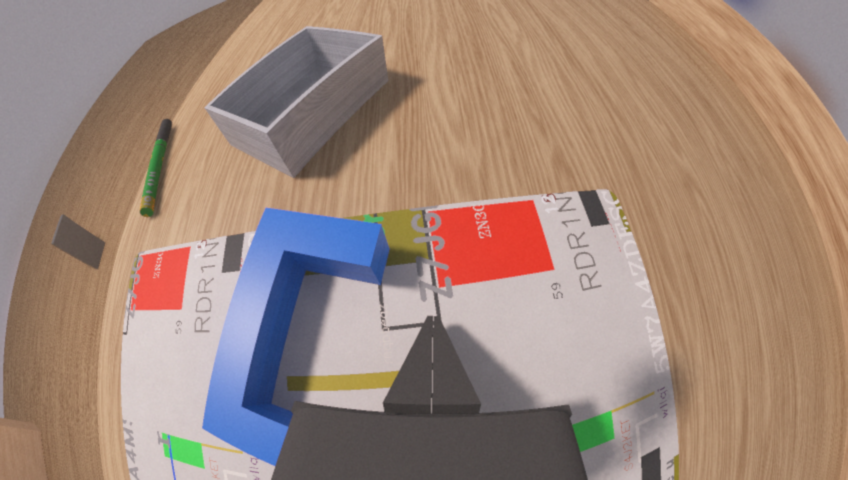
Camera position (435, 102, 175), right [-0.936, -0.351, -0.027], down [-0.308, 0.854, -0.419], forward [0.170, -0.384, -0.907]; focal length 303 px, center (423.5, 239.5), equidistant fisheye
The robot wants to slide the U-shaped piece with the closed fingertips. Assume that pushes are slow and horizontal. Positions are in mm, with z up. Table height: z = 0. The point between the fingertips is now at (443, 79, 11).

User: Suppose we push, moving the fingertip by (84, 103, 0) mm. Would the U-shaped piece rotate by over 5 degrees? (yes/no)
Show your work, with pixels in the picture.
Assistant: The push goes from (433, 326) to (239, 422).
In the picture, it goes mostly left.
The center of mass is at (280, 334). Projected to the push's height, it's at (284, 335).
The push's line passes below the center of mass.
Pushing left, below the center of mass, turns it clockwise.
Answer: yes

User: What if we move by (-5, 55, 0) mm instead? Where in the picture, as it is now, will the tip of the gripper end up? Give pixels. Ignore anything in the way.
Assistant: (405, 424)

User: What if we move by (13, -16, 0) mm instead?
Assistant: (420, 291)
